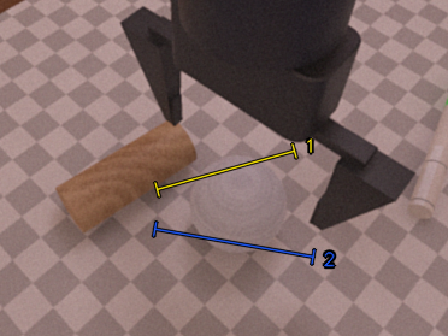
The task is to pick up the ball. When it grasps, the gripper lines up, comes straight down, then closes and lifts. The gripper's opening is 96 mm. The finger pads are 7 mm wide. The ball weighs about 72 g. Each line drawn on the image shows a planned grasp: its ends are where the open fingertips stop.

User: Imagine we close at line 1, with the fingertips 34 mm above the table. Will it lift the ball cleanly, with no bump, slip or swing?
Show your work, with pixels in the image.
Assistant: Open fingertips: [157, 189] and [294, 150]
Way in: clear.
The fingers overlap it by 20 mm from their tips.
They meet a corner or a slope.
That's too steep for friction to hold.
Answer: No
